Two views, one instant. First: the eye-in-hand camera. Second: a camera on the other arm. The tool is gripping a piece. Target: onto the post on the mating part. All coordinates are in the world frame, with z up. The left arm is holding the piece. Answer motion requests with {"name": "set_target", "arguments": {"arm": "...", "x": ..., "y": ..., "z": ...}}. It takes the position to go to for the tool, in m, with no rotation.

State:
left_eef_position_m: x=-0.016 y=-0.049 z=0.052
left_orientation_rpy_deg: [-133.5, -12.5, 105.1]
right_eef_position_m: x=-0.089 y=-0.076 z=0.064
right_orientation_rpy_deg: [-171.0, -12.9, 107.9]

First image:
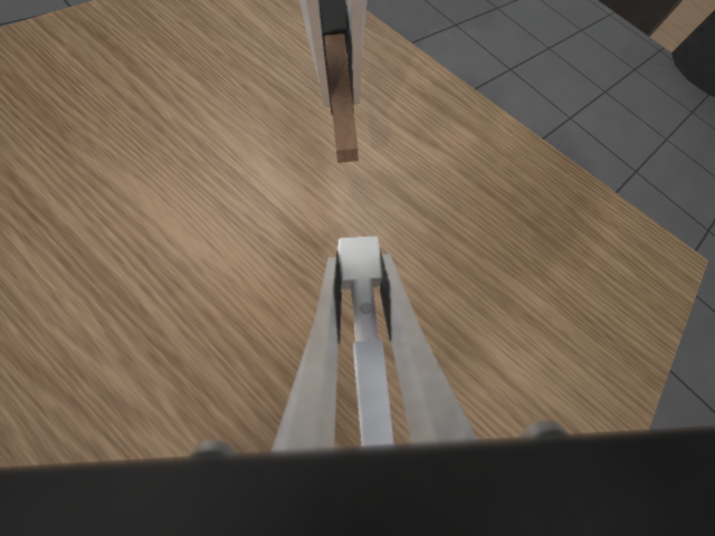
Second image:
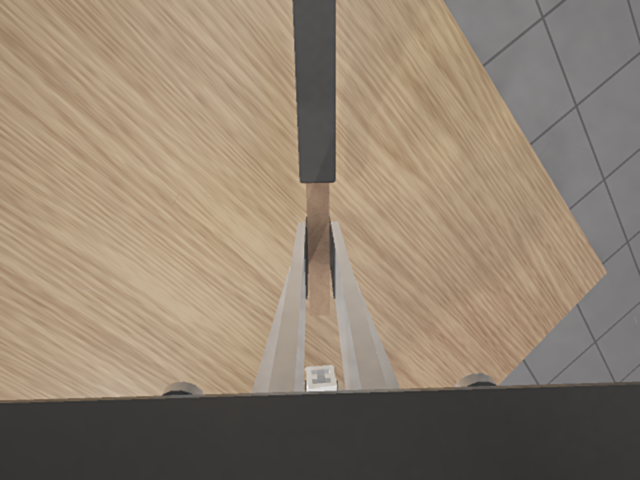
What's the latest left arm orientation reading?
[-133.5, -12.5, 105.1]
